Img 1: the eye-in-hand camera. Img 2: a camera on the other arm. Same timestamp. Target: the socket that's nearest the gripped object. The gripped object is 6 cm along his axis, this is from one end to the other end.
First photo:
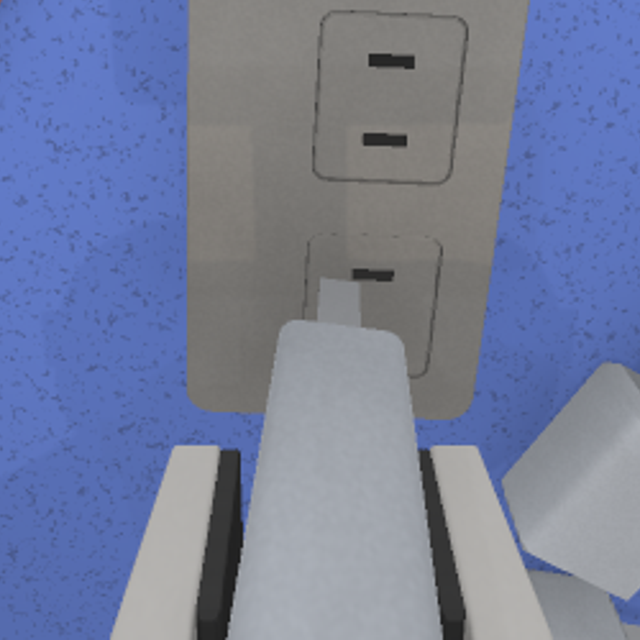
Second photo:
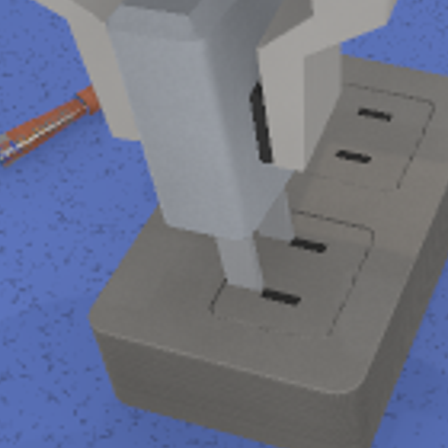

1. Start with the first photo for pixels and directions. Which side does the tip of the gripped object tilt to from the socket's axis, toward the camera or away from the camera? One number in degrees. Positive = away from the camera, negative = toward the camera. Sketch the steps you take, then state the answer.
If it were straight, the gripped object would be seen about 41° from end-on
It's seen about 37° from end-on
Its rear end leans 41 - 37 = 4° toward the camera, so its tip points away from the camera
Final answer: 4
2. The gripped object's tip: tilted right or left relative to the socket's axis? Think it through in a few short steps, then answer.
Tip at (335, 317)
30 mm back along its center line: (329, 501)
If it were straight, that would be at (351, 514)
The difference has a component of 19.7 px left
At about 8.96 px/mm, that's 19.7 / 8.96 = 2.2 mm
Its rear end leans asin(2.2 / 30) = 4° that way, so its tip points right
Final answer: Right
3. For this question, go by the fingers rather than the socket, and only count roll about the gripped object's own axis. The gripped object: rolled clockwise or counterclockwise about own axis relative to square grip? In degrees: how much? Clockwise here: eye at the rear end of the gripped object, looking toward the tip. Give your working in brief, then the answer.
Across its tip, its midline runs from (316, 315) to (354, 320)
Square in the fingers, that would run from (316, 316) to (354, 318)
So it's rolled about 5° clockwise
Final answer: Clockwise, 5 degrees
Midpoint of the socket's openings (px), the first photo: (369, 308)
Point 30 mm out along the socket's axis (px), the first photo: (400, 496)
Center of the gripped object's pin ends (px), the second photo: (262, 260)
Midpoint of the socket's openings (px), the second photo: (294, 270)
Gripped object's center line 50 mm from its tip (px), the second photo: (206, 22)
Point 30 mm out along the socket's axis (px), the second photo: (278, 148)
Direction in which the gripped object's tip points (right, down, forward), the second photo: [0.05, 0.72, 0.69]
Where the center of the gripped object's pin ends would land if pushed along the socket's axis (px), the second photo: (263, 266)
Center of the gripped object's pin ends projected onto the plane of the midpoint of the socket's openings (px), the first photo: (335, 311)
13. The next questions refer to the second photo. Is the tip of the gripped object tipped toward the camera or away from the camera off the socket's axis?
Toward
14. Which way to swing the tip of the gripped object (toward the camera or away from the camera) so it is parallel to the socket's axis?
Away
